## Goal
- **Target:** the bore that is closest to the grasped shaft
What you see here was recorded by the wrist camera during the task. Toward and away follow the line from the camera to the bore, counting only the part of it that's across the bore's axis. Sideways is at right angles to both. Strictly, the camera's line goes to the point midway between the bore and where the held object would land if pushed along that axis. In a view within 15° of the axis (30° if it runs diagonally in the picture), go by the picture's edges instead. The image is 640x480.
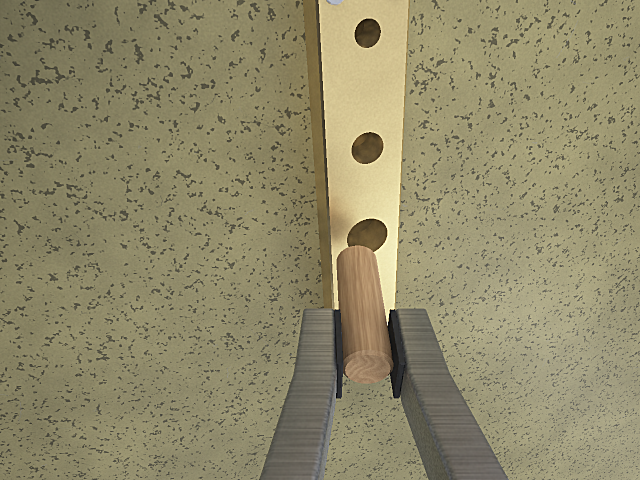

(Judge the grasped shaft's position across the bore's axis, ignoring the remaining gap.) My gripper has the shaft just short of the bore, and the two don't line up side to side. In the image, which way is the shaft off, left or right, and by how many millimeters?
Left, 8.1 mm
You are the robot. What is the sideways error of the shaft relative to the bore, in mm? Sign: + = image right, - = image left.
-8.1 mm
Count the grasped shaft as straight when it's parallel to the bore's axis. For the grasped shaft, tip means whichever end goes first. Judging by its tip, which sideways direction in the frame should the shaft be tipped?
Left
